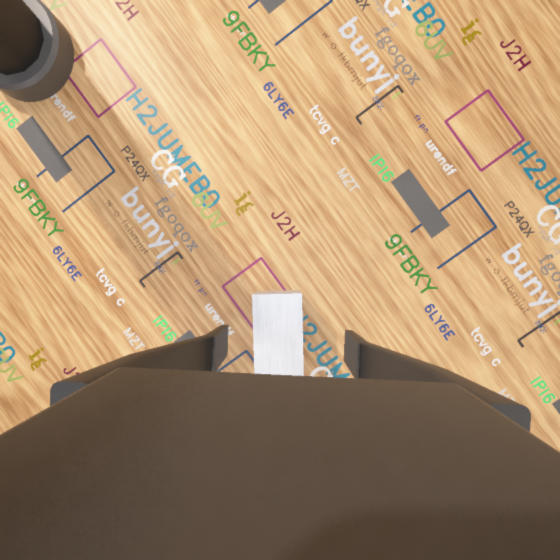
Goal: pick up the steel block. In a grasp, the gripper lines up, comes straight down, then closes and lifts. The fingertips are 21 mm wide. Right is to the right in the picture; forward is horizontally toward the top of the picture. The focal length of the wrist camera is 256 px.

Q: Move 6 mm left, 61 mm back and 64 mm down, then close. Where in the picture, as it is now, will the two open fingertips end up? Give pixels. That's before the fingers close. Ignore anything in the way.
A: (238, 387) and (321, 391)

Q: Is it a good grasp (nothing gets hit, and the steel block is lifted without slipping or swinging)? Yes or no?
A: No

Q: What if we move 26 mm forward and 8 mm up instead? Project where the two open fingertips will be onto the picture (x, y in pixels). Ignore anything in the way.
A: (224, 302) and (347, 307)

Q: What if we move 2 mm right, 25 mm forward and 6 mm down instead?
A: (233, 300) and (345, 305)

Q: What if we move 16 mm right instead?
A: (252, 340) and (369, 345)
